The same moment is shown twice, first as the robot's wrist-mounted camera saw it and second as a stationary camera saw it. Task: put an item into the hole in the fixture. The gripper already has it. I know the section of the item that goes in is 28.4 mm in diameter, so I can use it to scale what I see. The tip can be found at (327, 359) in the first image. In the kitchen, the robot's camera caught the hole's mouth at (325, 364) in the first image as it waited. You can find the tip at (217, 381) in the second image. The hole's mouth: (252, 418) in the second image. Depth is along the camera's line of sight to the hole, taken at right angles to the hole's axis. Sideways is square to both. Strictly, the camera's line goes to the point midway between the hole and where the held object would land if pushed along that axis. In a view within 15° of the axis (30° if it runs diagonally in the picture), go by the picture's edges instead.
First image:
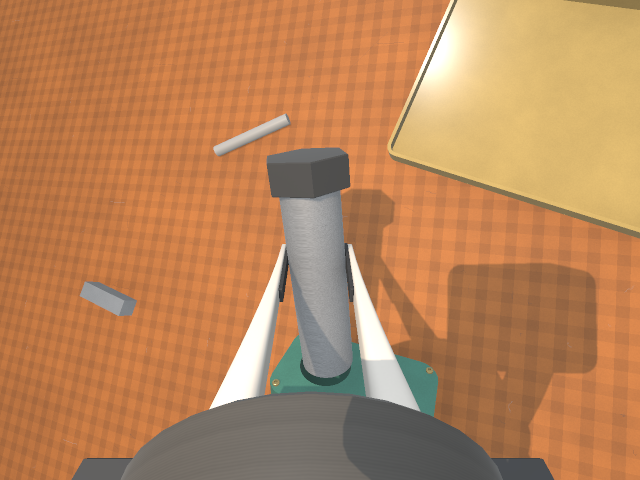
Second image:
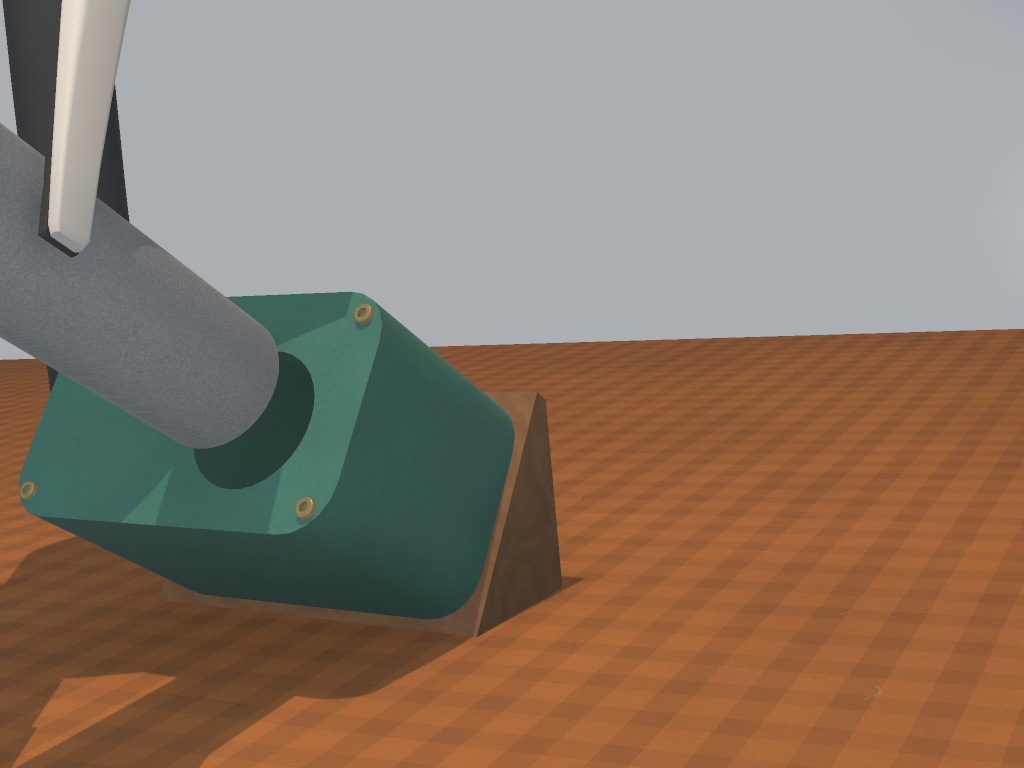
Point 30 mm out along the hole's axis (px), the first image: (325, 326)
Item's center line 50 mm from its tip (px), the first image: (319, 283)
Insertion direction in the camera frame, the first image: [0.00, 0.88, 0.47]
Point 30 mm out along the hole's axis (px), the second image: (151, 353)
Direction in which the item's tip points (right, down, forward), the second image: [0.39, 0.38, 0.84]
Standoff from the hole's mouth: 0.96 cm
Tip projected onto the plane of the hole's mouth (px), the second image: (247, 401)
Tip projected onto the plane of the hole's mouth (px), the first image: (327, 370)
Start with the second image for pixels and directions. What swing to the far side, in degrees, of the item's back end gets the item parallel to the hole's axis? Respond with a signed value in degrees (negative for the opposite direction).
7.3
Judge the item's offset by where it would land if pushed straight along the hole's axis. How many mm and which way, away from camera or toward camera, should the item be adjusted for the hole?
4.1 mm toward the camera.
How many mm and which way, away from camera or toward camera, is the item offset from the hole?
4.1 mm away from the camera.
